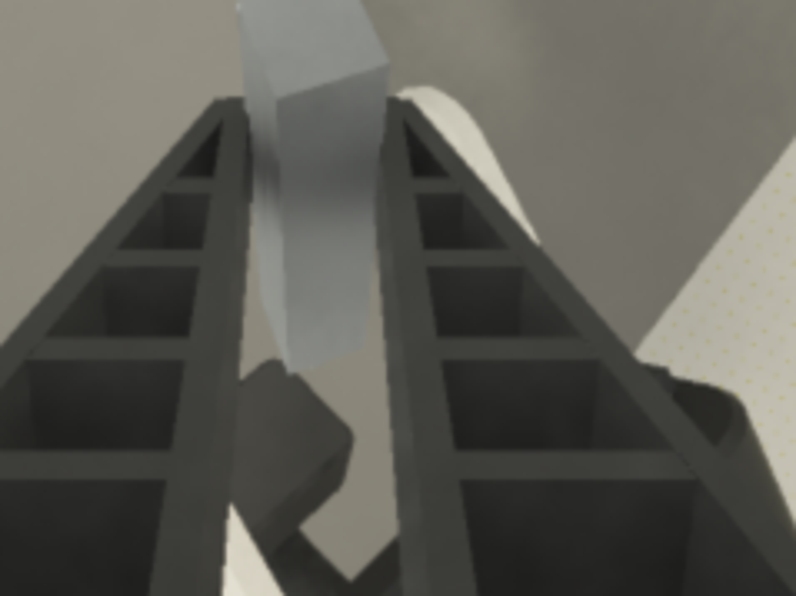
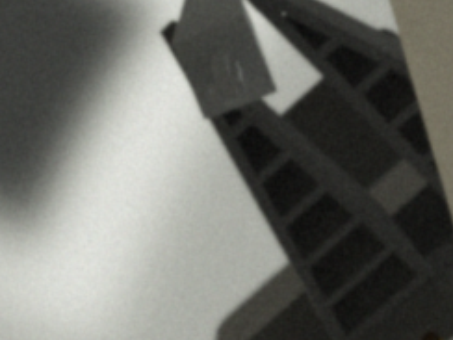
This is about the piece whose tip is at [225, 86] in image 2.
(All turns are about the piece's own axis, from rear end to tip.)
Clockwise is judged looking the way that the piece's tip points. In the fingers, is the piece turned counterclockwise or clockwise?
Counterclockwise
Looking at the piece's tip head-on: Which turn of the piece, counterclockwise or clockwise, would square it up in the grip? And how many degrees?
Counterclockwise, 20°
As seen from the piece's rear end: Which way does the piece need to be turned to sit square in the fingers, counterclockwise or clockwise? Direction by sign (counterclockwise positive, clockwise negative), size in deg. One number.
-20
